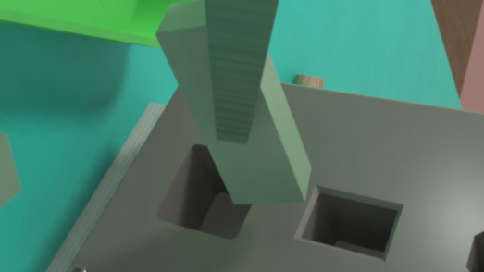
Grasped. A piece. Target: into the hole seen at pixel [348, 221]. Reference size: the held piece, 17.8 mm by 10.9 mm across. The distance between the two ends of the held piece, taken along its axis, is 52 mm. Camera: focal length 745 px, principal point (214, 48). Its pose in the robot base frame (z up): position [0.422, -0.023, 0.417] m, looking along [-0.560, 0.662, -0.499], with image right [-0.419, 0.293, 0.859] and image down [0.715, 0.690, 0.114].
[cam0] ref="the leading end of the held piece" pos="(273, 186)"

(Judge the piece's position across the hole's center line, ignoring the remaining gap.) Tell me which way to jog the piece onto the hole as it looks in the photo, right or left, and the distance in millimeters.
Right, 14.0 millimeters
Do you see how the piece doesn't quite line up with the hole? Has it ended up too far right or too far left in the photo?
It's ended up too far left.
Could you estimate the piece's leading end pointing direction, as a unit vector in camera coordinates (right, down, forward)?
[0.33, 0.78, 0.53]
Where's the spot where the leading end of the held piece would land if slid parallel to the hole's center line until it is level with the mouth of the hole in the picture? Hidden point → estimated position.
(282, 208)
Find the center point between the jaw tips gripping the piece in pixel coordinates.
(240, 100)
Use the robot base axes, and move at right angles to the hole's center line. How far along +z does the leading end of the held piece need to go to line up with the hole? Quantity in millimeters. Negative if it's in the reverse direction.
17.2
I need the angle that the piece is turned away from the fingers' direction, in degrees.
26°
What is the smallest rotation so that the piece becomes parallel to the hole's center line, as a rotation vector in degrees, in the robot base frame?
[-6, 0, 7]
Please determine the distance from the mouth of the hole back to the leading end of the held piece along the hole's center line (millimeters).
9.7 mm
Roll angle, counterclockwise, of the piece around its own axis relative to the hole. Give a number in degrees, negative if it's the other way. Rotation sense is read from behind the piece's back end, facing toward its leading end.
15
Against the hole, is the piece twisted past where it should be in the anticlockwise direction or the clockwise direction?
anticlockwise
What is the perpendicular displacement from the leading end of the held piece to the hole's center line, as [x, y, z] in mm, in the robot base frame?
[-0.8, 0.0, 17.2]
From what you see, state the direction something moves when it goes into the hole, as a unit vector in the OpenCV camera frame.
[0.29, 0.69, 0.66]
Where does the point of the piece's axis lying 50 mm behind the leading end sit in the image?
(204, 21)
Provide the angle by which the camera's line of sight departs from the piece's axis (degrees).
47°
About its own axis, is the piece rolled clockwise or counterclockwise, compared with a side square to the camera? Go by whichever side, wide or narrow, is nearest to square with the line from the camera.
clockwise
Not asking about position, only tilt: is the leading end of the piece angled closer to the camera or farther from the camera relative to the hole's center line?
closer
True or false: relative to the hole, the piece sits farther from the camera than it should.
True
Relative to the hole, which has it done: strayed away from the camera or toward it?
away
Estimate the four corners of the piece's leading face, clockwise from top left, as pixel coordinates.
(243, 172), (311, 168), (305, 202), (234, 205)
